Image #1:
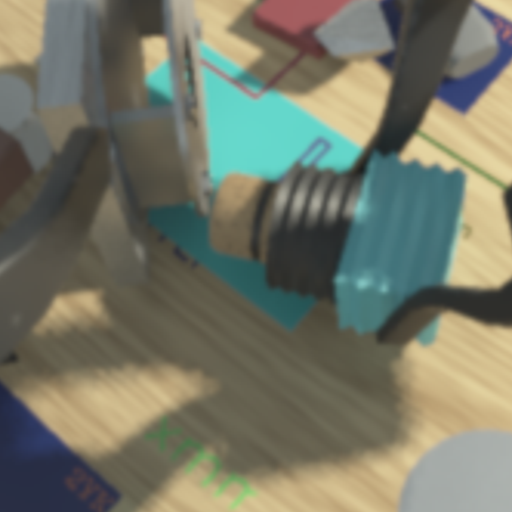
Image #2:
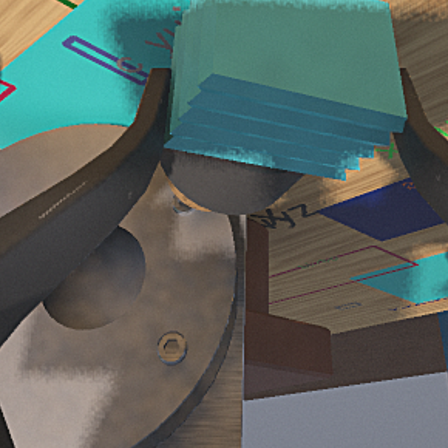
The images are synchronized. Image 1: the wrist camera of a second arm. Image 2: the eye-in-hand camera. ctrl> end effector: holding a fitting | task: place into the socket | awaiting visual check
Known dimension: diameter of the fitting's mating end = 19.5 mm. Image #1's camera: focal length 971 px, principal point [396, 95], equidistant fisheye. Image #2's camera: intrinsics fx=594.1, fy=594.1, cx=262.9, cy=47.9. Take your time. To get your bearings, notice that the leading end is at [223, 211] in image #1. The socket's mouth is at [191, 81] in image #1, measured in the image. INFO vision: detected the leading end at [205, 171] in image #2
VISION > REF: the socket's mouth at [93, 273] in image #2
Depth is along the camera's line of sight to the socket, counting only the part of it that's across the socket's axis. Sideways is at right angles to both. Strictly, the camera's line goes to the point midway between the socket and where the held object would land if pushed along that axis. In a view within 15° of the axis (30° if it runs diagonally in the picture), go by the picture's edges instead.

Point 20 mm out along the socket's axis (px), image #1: [275, 72]
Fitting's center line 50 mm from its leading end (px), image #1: [427, 255]
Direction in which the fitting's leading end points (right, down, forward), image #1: [-0.97, -0.19, 0.13]
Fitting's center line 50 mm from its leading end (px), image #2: [297, 52]
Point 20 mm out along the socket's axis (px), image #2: [68, 239]
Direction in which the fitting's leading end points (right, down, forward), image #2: [-0.38, 0.55, 0.74]
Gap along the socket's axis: 3.7 mm
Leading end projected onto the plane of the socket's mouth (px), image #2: [206, 178]
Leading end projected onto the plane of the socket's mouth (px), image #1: [207, 212]
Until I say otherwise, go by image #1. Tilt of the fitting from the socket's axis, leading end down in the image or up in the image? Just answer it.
Up
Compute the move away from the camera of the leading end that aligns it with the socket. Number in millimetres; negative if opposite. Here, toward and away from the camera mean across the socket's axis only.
-5.0
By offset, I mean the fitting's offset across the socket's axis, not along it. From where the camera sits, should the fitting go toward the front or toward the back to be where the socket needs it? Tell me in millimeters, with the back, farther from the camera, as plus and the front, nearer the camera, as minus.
-5.0 mm
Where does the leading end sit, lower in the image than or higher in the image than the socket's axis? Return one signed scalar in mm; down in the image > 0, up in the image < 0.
31.1
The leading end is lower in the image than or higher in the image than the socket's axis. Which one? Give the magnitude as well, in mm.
Lower, 31.1 mm
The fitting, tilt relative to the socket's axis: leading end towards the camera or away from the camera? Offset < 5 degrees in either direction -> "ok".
Away
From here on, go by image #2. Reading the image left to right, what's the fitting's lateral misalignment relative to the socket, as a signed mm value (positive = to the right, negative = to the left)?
+29.9 mm
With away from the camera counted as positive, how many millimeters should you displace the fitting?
-9.7 mm
